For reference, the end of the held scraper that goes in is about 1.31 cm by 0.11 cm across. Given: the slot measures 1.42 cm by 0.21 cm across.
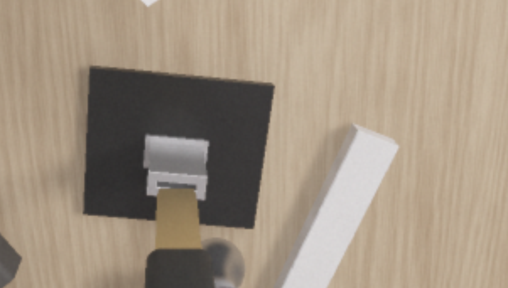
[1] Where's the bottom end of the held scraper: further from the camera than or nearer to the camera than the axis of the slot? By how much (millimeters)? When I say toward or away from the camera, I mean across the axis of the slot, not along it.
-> nearer, 3.5 mm

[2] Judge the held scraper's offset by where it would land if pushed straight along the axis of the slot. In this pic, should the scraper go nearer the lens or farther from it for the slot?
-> Farther

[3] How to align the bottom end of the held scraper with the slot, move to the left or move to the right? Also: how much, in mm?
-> right, 0.1 mm

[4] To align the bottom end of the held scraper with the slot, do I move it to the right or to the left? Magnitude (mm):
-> right, 0.1 mm

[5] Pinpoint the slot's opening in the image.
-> (176, 186)

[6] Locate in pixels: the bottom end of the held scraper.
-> (176, 189)

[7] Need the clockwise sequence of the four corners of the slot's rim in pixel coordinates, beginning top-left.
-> (157, 181), (196, 185), (196, 190), (156, 187)

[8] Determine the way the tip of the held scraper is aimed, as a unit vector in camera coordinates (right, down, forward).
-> [-0.03, -0.46, 0.89]

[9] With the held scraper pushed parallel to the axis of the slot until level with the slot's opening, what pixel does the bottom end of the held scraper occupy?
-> (176, 176)
